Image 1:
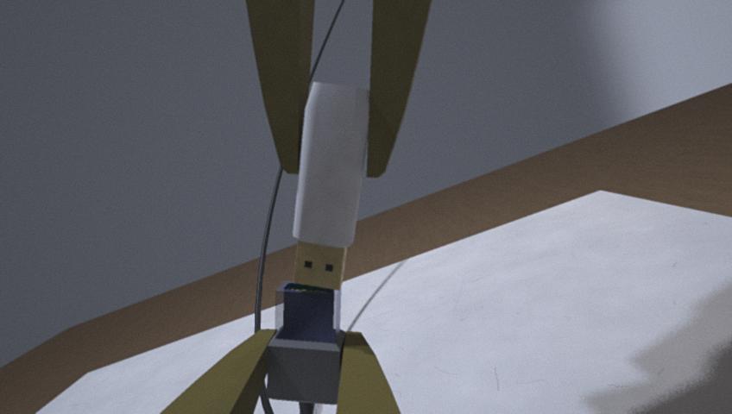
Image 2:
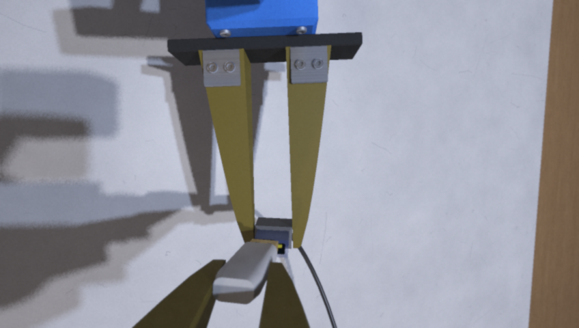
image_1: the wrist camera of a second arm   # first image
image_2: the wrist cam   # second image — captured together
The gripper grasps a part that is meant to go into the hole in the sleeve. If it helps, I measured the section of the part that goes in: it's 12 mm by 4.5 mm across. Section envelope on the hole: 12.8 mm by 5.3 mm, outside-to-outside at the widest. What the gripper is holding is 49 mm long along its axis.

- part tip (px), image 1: [318, 283]
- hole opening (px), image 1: [309, 287]
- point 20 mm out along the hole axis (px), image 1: [311, 212]
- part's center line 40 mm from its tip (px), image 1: [336, 126]
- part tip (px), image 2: [265, 244]
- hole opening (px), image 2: [271, 248]
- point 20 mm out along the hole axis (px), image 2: [267, 268]
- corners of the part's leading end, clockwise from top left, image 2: [252, 238], [278, 240], [277, 250], [251, 248]
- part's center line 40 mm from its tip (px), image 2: [241, 279]
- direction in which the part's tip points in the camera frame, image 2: [0.11, -0.02, 0.99]
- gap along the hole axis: 2.1 mm
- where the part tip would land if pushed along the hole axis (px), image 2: [265, 242]
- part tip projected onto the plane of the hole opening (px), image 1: [318, 291]

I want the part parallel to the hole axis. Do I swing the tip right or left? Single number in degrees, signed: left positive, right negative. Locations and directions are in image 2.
7

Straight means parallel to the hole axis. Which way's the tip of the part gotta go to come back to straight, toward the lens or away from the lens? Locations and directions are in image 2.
Toward

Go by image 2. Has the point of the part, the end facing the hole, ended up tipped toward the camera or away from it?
Away from it

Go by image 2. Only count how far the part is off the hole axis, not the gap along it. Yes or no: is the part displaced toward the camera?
Yes

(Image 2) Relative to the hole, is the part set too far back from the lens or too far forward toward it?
Too far forward toward the lens, 2.0 mm.

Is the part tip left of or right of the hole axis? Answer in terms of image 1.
right

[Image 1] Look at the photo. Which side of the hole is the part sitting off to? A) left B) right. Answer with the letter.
B
